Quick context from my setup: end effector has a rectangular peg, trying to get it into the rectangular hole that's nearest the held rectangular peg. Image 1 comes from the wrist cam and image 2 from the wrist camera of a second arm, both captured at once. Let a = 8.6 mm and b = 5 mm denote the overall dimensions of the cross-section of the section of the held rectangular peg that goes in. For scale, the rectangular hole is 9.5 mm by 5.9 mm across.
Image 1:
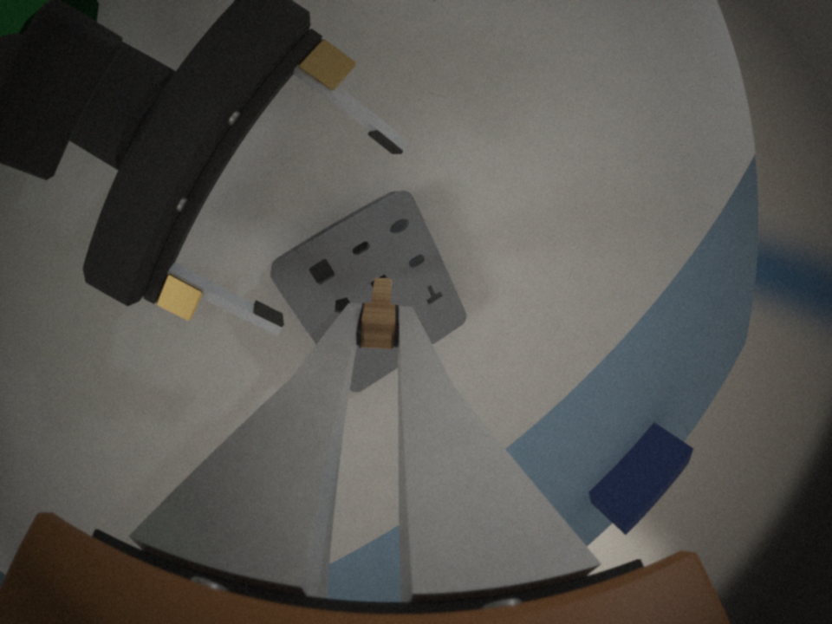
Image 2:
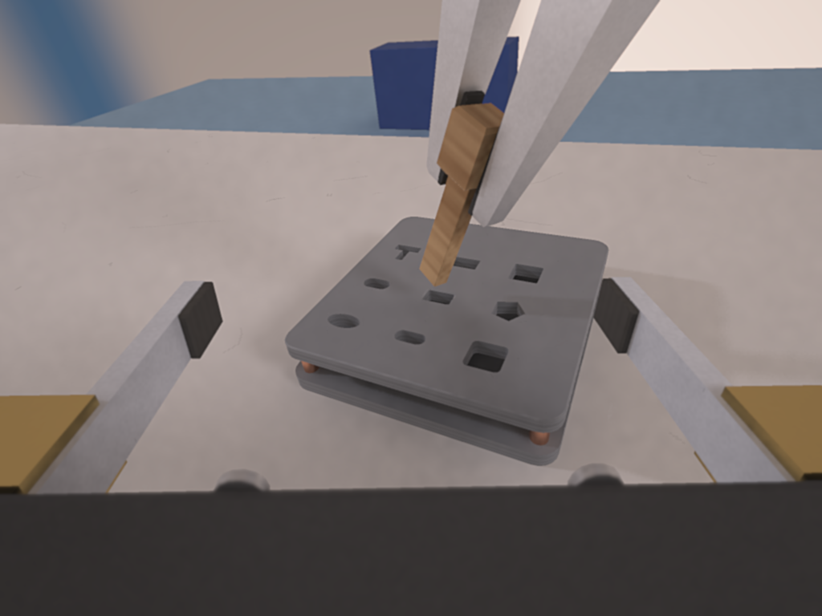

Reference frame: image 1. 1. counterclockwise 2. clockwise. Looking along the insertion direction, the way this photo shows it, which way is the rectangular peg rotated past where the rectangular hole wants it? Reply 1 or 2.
2
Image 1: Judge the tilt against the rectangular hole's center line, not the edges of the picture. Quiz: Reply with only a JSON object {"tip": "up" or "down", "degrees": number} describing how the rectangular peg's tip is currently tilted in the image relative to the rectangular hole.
{"tip": "up", "degrees": 7}
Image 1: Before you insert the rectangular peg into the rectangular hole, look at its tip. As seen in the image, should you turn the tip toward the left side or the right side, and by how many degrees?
The left side, 19 degrees
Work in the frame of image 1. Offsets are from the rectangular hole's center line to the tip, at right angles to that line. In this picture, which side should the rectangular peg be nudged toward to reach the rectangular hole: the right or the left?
It should be nudged toward the right.
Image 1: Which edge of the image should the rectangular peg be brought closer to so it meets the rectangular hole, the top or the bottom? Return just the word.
bottom
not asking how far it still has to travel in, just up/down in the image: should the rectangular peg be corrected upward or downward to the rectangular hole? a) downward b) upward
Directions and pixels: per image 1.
a
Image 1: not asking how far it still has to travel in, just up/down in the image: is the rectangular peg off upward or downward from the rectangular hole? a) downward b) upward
b
